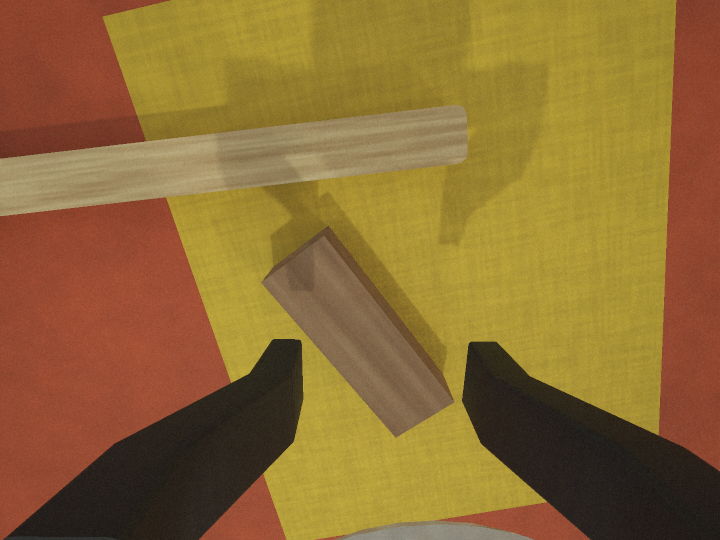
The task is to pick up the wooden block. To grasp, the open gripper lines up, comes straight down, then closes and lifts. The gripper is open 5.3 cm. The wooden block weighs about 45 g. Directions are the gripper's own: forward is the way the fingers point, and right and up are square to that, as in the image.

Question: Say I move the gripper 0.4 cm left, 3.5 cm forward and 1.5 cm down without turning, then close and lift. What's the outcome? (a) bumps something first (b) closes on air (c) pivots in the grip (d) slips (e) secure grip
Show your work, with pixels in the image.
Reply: Open fingertips: [304, 358] and [428, 359]
Their height above the table: 2.7 cm
Way in: clear.
Between the pads: nothing. They close 0.4 cm short of it.
Answer: b

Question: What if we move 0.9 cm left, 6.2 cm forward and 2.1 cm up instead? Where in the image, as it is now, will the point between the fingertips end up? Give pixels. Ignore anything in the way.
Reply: [358, 260]

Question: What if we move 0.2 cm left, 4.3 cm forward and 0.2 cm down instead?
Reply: [372, 321]
